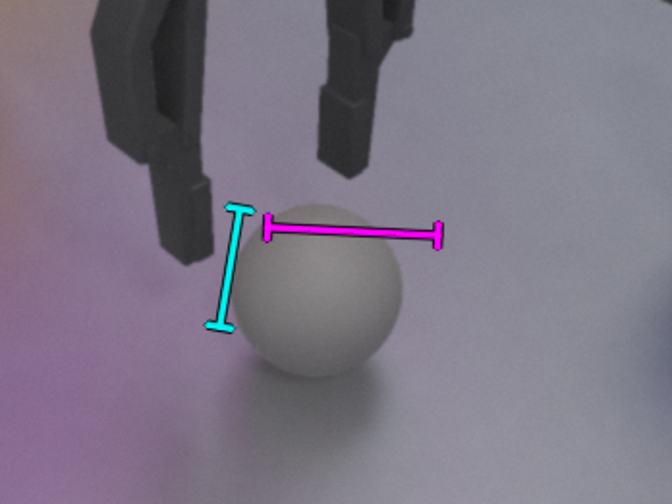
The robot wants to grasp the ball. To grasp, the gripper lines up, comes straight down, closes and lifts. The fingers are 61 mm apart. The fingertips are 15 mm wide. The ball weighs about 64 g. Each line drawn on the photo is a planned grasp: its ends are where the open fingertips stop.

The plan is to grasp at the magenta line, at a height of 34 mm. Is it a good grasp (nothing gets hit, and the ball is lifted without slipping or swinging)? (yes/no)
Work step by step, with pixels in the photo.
Open fingertips: (267, 227) and (437, 235)
Way in: a finger hits the ball at (264, 227).
Answer: no
